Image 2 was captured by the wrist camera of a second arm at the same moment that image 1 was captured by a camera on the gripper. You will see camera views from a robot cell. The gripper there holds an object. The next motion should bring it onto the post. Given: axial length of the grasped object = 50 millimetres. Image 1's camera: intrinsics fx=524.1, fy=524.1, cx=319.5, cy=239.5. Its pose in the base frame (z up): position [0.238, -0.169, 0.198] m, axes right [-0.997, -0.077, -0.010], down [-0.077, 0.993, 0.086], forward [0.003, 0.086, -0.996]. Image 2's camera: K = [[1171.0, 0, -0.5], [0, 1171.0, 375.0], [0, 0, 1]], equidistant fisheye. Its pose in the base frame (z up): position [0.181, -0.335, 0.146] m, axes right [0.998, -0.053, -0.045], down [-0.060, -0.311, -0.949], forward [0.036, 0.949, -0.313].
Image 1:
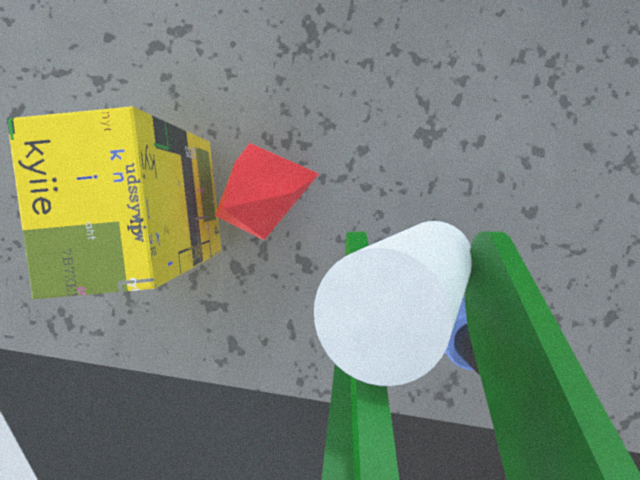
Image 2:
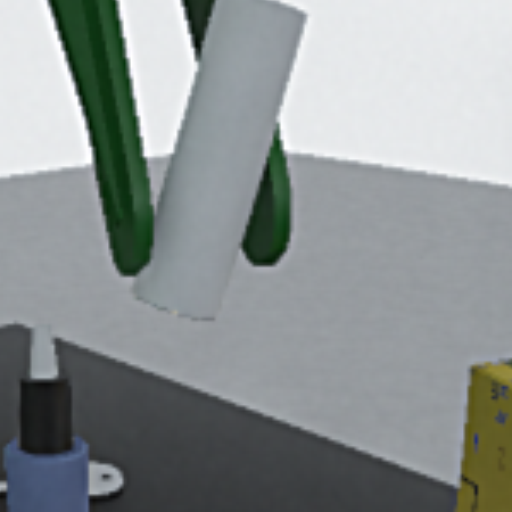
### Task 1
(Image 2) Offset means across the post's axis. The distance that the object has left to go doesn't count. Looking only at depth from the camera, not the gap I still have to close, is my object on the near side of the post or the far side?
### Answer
It's on the near side.

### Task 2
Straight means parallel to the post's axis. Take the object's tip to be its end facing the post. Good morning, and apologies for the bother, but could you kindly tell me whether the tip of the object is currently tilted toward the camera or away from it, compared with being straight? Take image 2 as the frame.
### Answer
Toward

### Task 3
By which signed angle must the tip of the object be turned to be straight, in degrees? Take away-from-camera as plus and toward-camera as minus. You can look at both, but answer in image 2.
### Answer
+4°

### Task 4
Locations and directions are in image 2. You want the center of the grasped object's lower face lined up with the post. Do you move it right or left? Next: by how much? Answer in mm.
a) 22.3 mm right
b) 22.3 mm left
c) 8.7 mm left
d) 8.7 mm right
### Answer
b

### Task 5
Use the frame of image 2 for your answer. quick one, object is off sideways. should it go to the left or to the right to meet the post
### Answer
to the left

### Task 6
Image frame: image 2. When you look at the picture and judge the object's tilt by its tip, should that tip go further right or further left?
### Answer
The tip should go further right.
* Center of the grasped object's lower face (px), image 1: [434, 258]
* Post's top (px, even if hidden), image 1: [504, 371]
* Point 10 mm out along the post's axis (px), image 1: [521, 388]
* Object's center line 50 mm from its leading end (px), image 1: [380, 317]
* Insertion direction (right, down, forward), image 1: [0.01, -0.09, 1.00]
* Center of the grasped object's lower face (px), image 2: [173, 306]
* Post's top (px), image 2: [42, 325]
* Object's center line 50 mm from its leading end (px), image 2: [263, 2]
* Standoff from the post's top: 8.9 mm
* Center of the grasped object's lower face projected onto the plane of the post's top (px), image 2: [174, 359]
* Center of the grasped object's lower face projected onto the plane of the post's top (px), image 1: [425, 253]
